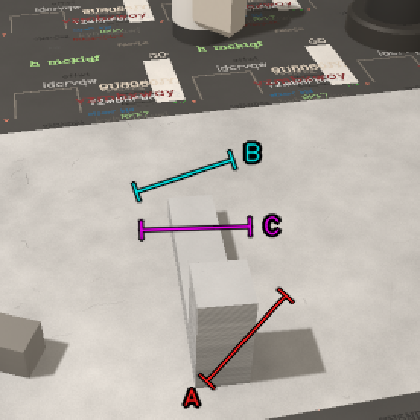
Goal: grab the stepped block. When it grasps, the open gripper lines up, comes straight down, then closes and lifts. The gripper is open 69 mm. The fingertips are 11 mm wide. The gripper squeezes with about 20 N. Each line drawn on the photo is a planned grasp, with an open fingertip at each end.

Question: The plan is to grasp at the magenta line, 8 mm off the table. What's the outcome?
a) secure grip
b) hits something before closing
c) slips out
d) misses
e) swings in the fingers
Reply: a
